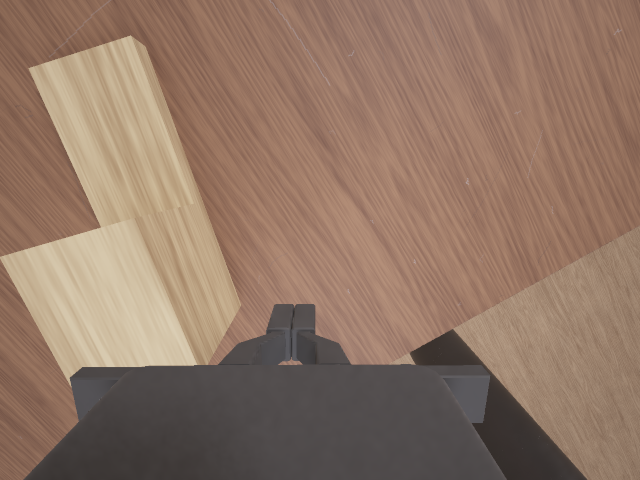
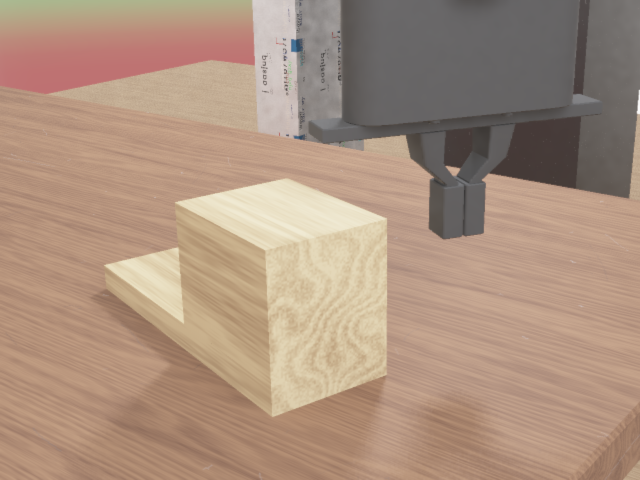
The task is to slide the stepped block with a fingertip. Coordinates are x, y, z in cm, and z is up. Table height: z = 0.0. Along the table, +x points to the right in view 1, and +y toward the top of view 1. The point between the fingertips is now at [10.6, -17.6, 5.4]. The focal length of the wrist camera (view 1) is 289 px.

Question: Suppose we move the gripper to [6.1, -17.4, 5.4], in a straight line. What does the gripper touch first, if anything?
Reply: The stepped block

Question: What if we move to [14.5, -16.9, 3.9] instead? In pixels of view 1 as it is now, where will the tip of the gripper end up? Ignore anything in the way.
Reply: [367, 292]

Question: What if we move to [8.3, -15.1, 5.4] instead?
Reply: [246, 271]

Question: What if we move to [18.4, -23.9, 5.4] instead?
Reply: [438, 422]
